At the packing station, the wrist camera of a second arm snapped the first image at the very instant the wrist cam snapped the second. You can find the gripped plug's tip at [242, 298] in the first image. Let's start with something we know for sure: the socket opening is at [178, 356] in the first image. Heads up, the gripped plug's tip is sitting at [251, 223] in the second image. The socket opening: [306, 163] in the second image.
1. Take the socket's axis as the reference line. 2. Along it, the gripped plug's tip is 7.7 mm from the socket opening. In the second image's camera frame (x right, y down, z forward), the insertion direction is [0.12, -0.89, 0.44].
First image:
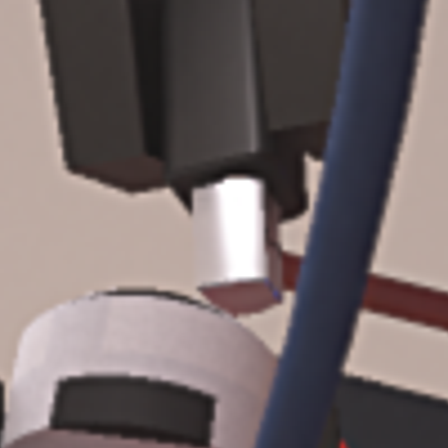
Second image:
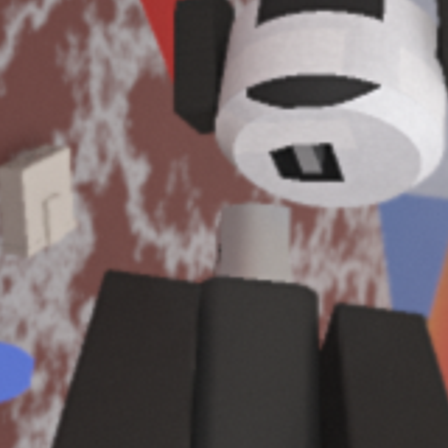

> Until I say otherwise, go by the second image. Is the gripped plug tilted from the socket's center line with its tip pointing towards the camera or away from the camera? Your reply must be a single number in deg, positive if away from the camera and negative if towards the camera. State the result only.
9
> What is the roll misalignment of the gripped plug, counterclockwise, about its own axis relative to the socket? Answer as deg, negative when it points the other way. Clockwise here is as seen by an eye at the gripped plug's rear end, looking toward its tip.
-24
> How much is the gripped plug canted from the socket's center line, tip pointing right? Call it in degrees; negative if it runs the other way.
-6
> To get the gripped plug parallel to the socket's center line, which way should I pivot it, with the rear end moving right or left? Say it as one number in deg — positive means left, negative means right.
6
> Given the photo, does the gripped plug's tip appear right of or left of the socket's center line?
left
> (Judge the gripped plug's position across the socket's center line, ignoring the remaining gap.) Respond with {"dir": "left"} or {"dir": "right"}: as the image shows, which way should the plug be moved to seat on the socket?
{"dir": "right"}
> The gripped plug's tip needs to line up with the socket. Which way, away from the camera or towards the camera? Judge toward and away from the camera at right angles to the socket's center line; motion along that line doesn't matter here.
towards
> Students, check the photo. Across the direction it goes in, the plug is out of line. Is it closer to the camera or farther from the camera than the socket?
Farther
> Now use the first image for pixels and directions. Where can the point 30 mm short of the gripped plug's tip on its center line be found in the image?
[231, 62]
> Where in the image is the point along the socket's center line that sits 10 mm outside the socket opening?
[190, 274]
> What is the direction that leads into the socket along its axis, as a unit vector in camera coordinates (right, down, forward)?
[-0.15, 0.83, -0.53]
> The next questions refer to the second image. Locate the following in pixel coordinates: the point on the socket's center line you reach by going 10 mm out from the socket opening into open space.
[297, 240]
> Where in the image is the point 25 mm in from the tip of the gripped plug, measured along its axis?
[248, 425]
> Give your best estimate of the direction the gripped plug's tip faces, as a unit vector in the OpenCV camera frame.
[0.01, -0.82, 0.57]
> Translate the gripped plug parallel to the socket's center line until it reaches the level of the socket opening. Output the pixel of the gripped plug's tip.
[258, 165]
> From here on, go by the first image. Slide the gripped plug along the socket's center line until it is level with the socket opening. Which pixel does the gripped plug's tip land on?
[234, 362]
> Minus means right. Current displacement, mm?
-5.7 mm
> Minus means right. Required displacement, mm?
5.7 mm
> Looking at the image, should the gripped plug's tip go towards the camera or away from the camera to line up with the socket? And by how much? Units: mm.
away, 0.2 mm
